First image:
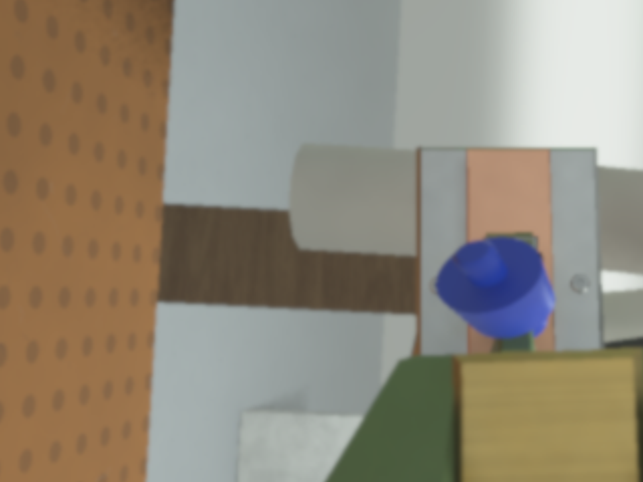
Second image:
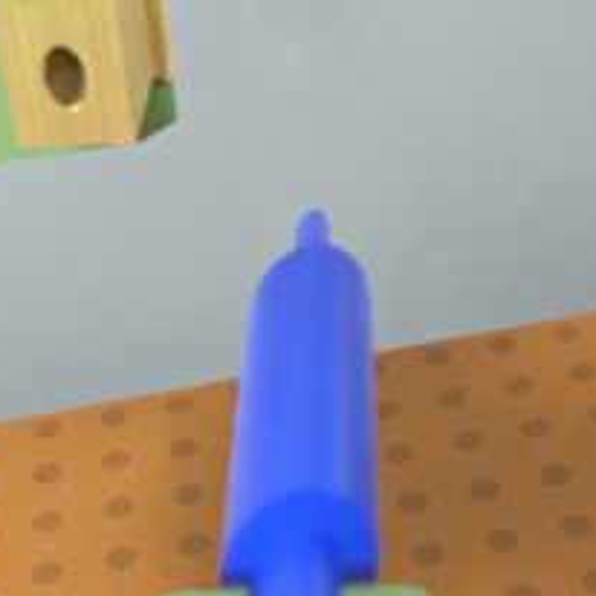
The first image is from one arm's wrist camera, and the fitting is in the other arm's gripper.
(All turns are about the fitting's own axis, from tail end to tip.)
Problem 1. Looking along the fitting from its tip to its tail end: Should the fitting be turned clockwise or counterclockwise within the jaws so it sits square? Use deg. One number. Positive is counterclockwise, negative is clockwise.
-16.0
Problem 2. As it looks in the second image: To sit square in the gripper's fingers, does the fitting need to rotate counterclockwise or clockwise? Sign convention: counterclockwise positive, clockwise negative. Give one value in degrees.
16.0
